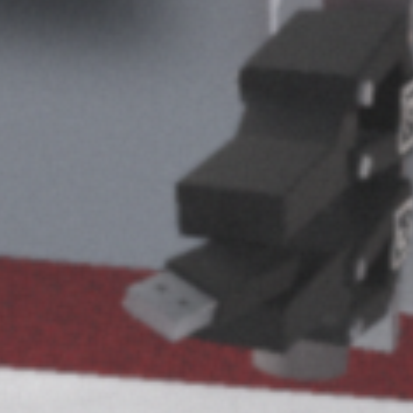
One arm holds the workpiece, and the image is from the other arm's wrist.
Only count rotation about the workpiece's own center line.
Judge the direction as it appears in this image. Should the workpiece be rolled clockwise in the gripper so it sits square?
No
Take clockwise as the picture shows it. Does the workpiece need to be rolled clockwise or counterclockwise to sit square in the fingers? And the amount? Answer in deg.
20° counterclockwise
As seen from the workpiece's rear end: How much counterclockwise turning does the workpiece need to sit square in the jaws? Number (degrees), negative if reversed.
-20
